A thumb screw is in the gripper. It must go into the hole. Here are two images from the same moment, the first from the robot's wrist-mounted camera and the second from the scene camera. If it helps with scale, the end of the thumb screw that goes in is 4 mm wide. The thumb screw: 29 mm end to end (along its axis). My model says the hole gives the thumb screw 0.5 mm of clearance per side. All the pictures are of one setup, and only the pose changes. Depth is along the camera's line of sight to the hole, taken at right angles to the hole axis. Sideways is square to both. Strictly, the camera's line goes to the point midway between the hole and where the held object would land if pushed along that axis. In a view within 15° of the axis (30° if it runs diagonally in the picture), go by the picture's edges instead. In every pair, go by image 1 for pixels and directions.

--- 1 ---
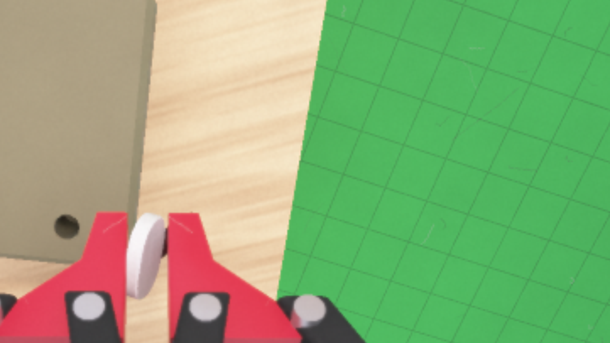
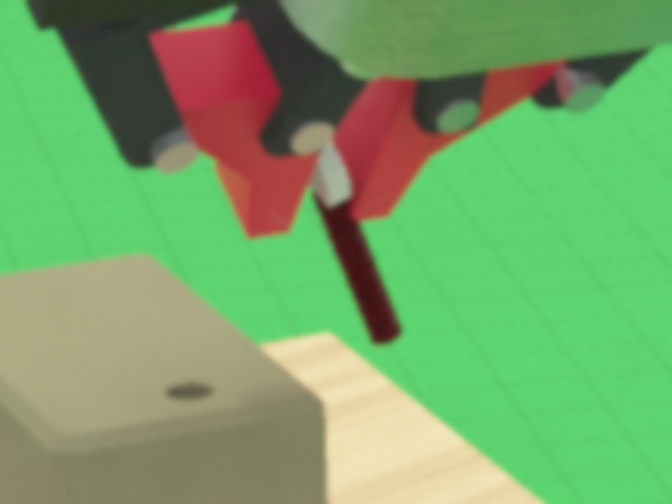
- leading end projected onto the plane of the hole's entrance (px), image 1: (192, 220)
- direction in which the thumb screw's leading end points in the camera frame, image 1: [0.38, -0.29, 0.88]
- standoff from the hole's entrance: 0.8 mm

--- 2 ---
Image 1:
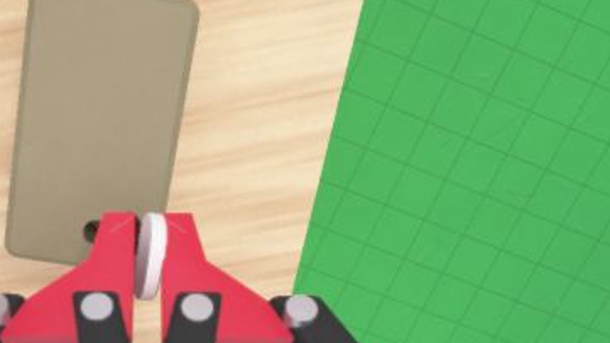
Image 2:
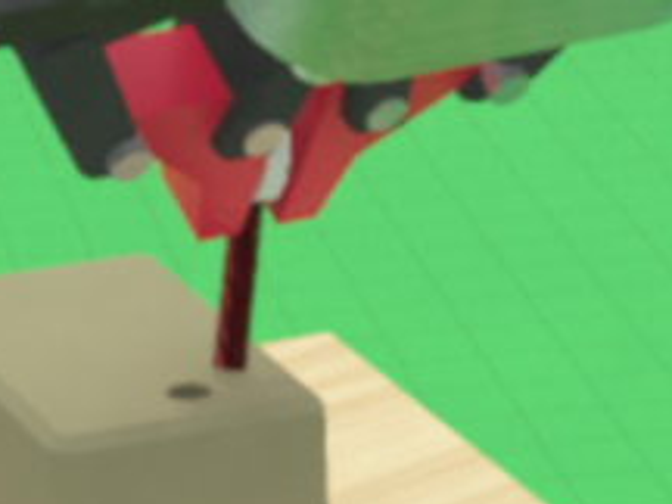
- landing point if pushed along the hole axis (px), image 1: (127, 220)
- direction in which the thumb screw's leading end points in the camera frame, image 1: [-0.19, -0.30, 0.93]
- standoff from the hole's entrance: 0.5 mm

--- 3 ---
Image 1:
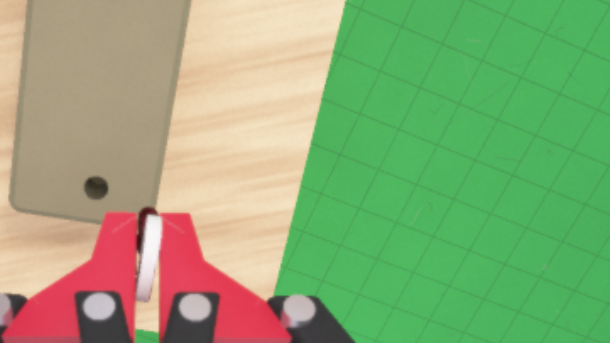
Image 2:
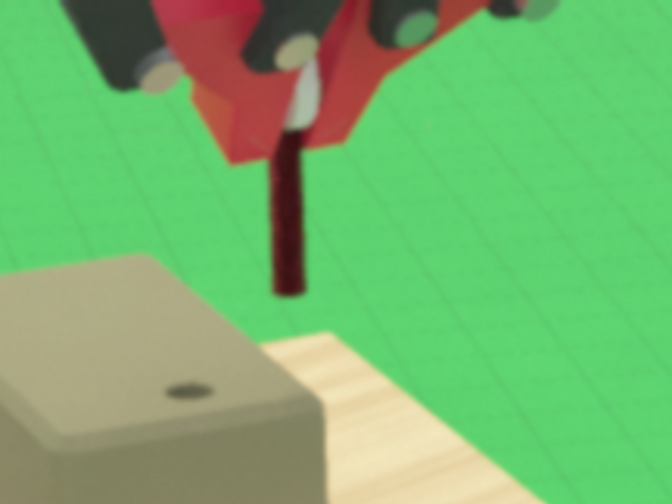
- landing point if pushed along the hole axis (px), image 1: (148, 202)
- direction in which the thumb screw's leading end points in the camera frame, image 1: [0.00, -0.36, 0.93]
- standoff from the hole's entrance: 9.4 mm

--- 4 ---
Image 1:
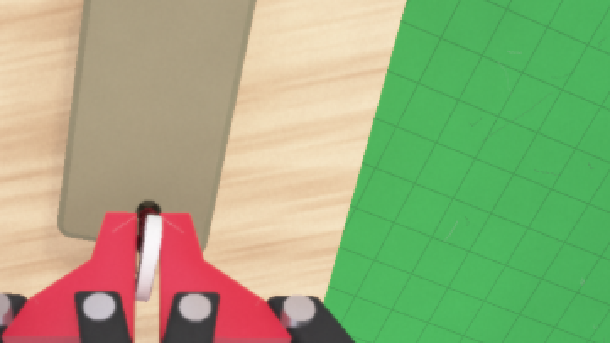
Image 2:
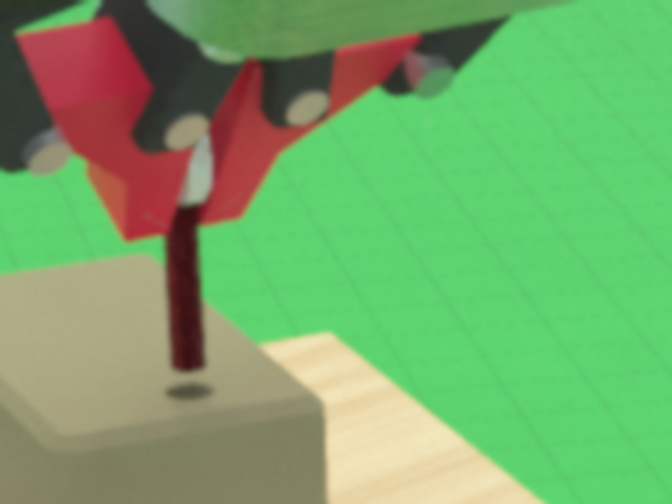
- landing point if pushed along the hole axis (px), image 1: (148, 213)
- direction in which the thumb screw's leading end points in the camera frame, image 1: [-0.01, -0.35, 0.94]
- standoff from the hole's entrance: 2.6 mm

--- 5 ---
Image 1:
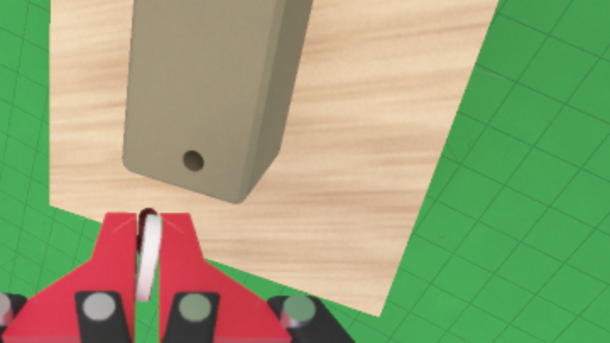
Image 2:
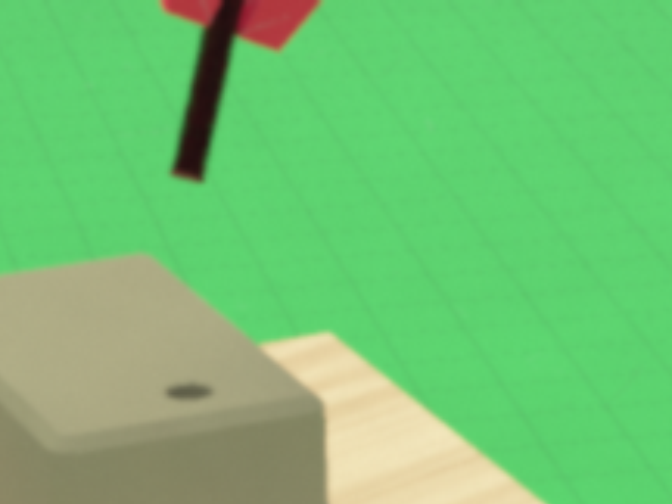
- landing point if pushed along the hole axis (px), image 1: (193, 169)
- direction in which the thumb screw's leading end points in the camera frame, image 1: [-0.01, -0.35, 0.94]
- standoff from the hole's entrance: 23.2 mm

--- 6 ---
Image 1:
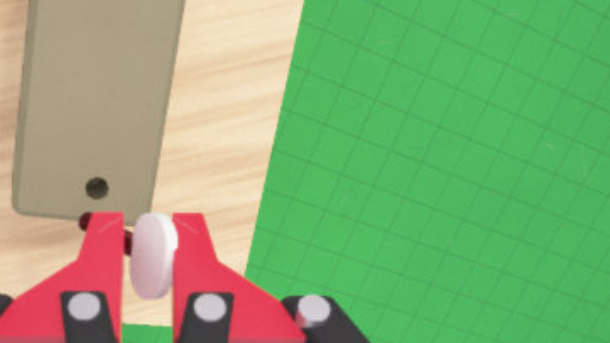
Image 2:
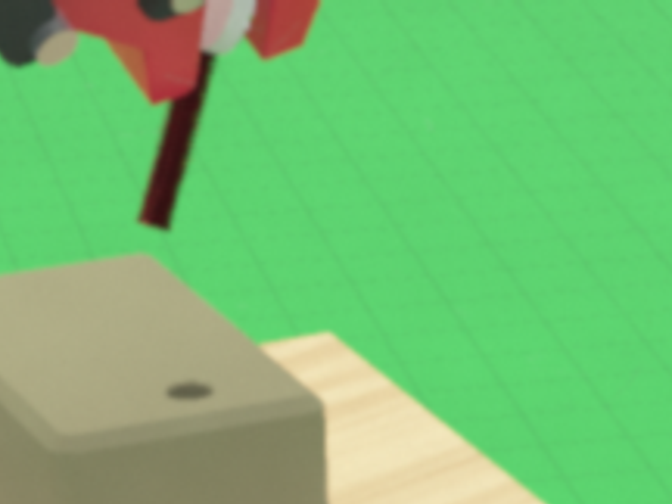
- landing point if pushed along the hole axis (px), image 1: (78, 196)
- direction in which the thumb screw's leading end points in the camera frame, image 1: [-0.54, -0.29, 0.79]
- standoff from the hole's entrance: 18.9 mm
